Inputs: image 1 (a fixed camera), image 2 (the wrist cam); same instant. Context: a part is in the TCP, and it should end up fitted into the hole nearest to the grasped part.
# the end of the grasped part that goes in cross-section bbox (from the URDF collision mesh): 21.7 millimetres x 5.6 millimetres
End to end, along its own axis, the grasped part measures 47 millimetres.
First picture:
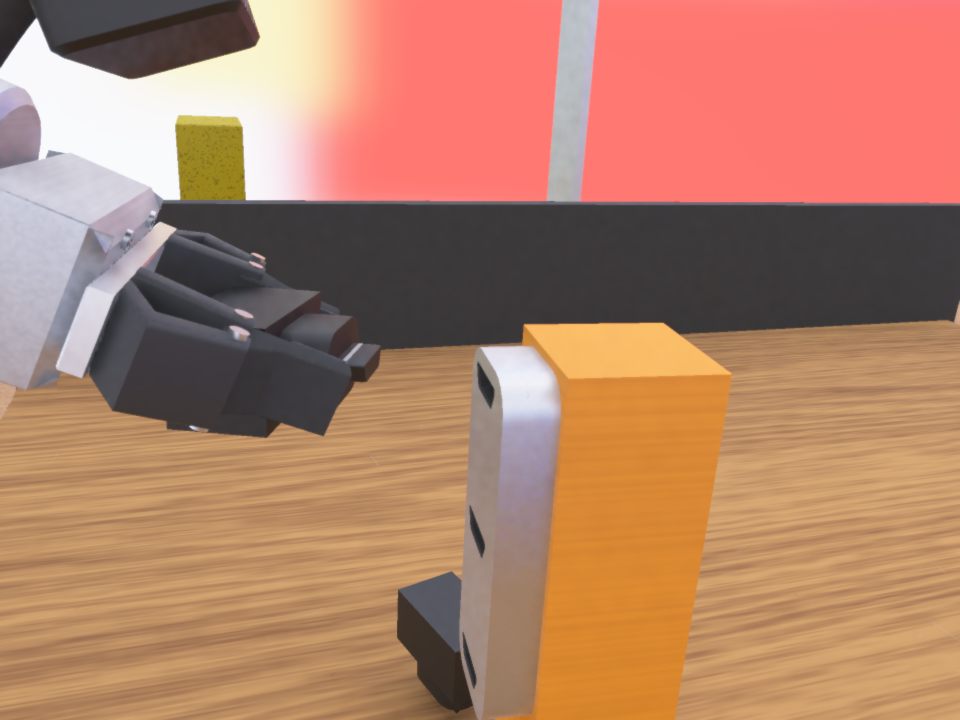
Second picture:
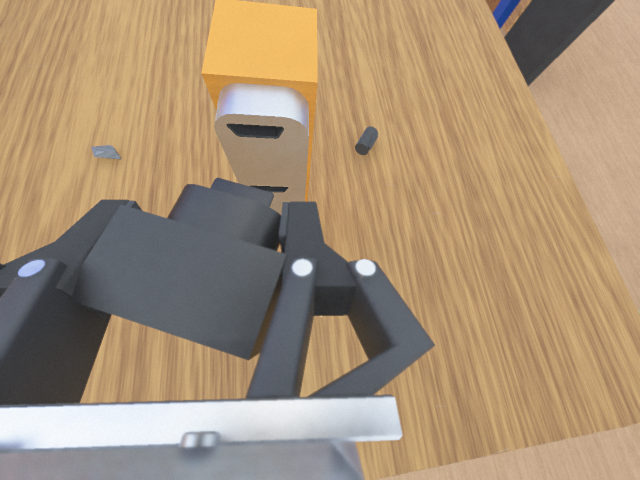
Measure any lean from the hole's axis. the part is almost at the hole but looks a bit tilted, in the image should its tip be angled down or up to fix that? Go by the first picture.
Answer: its tip should be angled up.

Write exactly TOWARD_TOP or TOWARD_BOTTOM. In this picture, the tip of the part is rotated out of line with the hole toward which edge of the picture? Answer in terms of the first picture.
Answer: TOWARD_BOTTOM

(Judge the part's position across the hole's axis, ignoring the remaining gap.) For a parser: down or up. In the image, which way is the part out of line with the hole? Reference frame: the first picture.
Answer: up

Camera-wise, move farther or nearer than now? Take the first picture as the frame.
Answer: Farther

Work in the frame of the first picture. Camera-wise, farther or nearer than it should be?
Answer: Nearer

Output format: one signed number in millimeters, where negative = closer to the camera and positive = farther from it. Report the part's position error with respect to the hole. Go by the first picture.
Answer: -2.7

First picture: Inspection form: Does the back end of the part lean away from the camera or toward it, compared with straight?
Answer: The back end leans 16° away from the camera.
